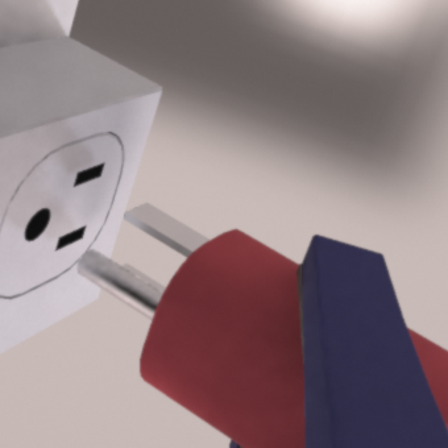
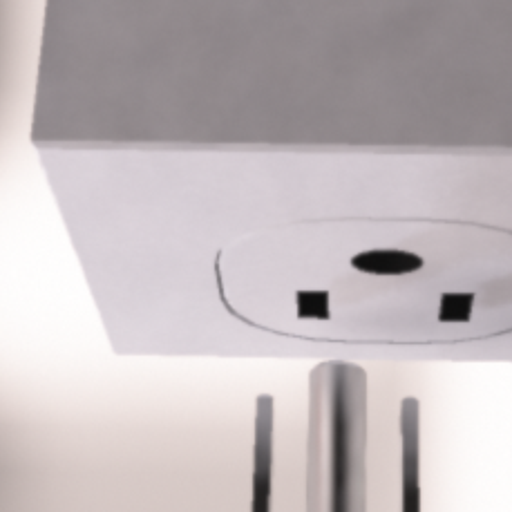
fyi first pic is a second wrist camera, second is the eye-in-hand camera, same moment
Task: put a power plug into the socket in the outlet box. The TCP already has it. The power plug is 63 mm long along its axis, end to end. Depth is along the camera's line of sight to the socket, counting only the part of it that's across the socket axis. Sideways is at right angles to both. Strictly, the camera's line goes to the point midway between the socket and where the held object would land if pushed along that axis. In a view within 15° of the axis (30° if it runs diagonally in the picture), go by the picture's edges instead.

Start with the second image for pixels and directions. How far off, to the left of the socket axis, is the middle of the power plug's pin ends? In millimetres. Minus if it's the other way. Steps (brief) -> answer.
Tip at x=337, y=387, socket at x=385, y=286
Gap along the axis ≈ 7.7 mm
Pushed straight in, it lands at x=338, y=302
Its miss has a component of 46.4 px to the left
Scale that way ≈ 11.44 px/mm
Offset = 46.4 / 11.44 = 4.1 mm
=> 4.1
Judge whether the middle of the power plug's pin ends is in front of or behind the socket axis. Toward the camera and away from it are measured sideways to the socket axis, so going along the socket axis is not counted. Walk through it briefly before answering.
The second image: tip at x=337, y=387, socket at x=385, y=286
The first image: tip at x=106, y=249, socket at x=61, y=214
Let g be the gap along the axis, d the offset away from the second image's camera, and s the offset to the right in the second image
s ≈ -4.1 mm
In the second image it looks 8.6 mm out along the axis: 0.94 g + 0.34 d = 8.6
In the first image it looks 1.0 mm across the axis (down is positive): -0.56 d - 0.83 s = 1.0
Solving: g = 7.6 mm, d = 4.3 mm
=> behind
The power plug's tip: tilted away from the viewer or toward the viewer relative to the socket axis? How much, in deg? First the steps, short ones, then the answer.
Tip at x=337, y=387
10 mm back along its center line: x=335, y=506
If it were straight, that would be at x=335, y=506
The difference has a component of 0.1 px toward the viewer
At about 2.77 px/mm, that's 0.1 / 2.77 = 0.0 mm
Its back end leans asin(0.0 / 10) = 0° that way
=> 0°
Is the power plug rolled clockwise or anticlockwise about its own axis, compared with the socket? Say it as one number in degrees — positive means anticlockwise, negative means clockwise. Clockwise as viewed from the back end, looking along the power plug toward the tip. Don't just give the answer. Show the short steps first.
Across its tip, its midline runs from x=255, y=385 to x=420, y=389
Matched to the socket, that would run from x=255, y=386 to x=420, y=389
So it's rolled about 1° clockwise
=> -1
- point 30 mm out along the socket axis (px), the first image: x=208, y=305
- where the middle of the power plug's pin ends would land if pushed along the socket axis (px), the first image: x=71, y=227
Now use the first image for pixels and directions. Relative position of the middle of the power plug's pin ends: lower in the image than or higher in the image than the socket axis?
lower
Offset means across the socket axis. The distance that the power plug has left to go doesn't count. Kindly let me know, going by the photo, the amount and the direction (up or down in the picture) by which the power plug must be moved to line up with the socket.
Up, 0.9 mm
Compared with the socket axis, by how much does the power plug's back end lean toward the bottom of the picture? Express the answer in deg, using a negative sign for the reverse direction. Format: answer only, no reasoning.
0
